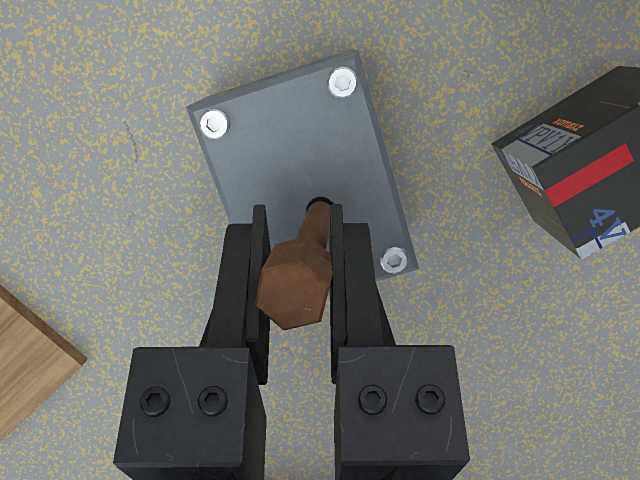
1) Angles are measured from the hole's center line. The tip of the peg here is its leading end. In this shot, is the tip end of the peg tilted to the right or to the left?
It's tilted to the right.
